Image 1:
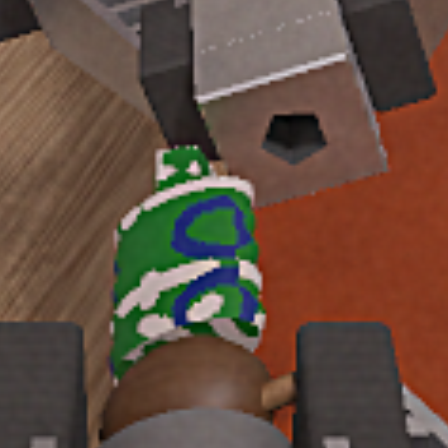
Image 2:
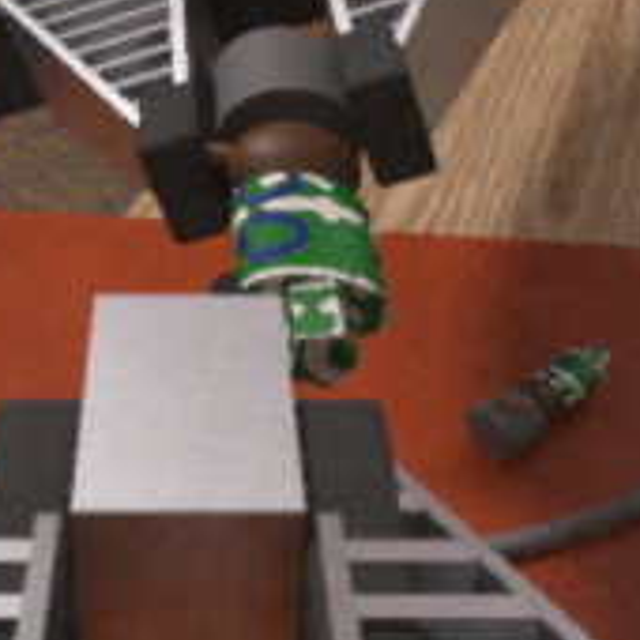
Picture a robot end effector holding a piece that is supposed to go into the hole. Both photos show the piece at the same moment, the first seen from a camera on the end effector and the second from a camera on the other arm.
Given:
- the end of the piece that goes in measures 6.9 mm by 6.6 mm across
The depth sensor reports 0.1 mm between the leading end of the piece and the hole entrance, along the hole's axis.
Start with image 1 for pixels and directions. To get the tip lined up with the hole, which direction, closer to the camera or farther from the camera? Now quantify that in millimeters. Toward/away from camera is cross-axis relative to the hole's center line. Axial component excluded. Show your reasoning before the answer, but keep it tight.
Image 1: tip at [182, 168], hole at [294, 137]
Image 2: tip at [323, 360], hole at [188, 364]
Let g be the gap along the axis, d the offset away from image 1's camera, and s the offset to the right in image 1
s ≈ -12.1 mm
In image 1 it looks 1.6 mm out along the axis: 0.62 g + 0.79 d + 0.06 s = 1.6
In image 2 it looks 0.3 mm out along the axis: 0.66 g - 0.72 d - 0.19 s = 0.3
Solving: g = 0.1 mm, d = 2.9 mm
Answer: Closer, 2.9 mm
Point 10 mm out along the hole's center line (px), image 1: [303, 201]
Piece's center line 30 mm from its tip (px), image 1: [186, 399]
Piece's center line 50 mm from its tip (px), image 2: [283, 93]
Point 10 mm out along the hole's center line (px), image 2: [188, 294]
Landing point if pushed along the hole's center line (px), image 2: [323, 362]
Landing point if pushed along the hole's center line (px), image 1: [182, 167]

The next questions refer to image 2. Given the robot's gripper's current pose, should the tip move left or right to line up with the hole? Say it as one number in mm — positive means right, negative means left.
-12.4

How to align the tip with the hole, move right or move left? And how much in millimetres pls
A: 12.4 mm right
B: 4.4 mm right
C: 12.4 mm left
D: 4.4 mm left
C
